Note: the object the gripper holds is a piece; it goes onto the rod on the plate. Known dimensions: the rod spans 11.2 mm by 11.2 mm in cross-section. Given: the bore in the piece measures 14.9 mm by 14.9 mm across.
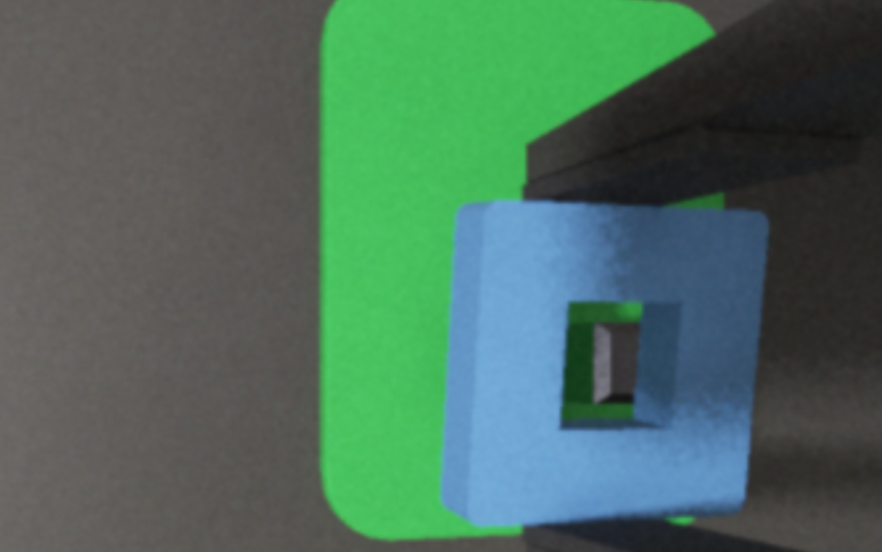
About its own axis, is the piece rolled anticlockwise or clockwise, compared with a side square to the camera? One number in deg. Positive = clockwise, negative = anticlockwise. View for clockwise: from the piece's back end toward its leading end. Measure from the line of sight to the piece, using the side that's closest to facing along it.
-10

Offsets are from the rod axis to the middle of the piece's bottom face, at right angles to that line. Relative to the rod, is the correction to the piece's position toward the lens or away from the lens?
Away from the lens

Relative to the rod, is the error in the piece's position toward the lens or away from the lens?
Toward the lens

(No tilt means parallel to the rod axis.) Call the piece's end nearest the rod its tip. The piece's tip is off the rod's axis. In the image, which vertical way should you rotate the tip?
Down

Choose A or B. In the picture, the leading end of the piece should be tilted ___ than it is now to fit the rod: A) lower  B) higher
A

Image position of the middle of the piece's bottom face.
(584, 359)

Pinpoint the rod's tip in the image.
(636, 363)

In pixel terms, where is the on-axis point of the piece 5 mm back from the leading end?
(609, 364)

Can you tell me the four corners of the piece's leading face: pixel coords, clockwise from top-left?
(455, 202), (725, 213), (701, 500), (438, 510)

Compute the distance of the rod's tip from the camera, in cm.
14.8 cm

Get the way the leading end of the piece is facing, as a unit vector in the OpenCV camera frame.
[-0.23, -0.12, 0.97]

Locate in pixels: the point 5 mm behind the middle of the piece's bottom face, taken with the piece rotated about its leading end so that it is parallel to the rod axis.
(609, 359)

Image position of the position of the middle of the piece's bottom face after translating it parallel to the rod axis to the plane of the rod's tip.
(536, 359)

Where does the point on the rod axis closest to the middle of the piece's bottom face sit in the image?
(691, 363)

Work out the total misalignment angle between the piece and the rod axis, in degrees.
7°
